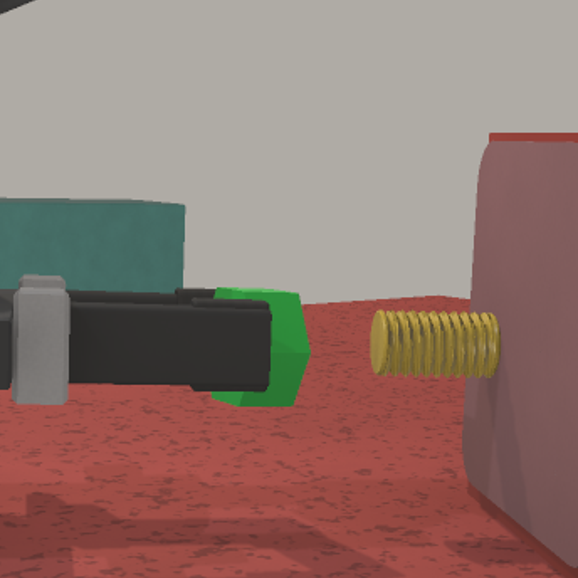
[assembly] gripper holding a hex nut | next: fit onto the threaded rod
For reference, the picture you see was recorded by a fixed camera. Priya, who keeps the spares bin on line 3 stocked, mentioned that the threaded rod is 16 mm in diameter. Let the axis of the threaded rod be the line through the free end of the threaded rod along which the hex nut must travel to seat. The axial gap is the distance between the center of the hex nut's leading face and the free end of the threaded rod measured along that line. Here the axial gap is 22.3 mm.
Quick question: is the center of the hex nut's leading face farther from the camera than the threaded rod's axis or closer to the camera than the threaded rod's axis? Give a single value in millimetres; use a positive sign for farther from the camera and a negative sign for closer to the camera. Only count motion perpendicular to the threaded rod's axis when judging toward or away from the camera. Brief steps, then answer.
Leading end at (282, 346), threaded rod at (376, 342)
Gap along the axis ≈ 22.3 mm
Pushed straight on, it lands at (376, 348)
Its miss has a component of 0.1 px closer to the camera
Scale that way ≈ 0.94 px/mm
Offset = 0.1 / 0.94 = 0.1 mm
=> -0.1
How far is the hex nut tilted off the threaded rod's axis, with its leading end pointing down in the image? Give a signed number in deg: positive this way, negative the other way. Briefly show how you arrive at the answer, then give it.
Leading end at (282, 346)
10 mm back along its center line: (242, 346)
If it were straight, that would be at (238, 345)
The difference has a component of 0.5 px down in the image
At about 4.4 px/mm, that's 0.5 / 4.4 = 0.1 mm
Its rear end leans asin(0.1 / 10) = 1° that way, so its leading end points up in the image
=> -1
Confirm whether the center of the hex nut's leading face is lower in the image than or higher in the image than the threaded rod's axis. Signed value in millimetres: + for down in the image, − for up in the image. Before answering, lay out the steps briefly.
Leading end at (282, 346), threaded rod at (376, 342)
Gap along the axis ≈ 22.3 mm
Pushed straight on, it lands at (376, 348)
Its miss has a component of 5.8 px down in the image
Scale that way ≈ 4.28 px/mm
Offset = 5.8 / 4.28 = 1.4 mm
=> 1.4
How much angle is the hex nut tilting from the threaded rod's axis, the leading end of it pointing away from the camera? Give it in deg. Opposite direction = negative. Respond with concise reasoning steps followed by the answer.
If it were straight, the hex nut would be seen about 81° from end-on
It's seen about 64° from end-on
Its rear end leans 81 - 64 = 17° closer to the camera, so its leading end points farther from the camera
=> 17
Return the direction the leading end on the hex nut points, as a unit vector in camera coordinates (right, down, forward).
[0.84, -0.01, 0.54]
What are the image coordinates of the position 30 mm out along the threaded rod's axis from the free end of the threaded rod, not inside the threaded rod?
(248, 339)
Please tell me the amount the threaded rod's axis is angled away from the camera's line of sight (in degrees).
77
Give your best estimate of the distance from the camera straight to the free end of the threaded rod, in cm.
34.3 cm
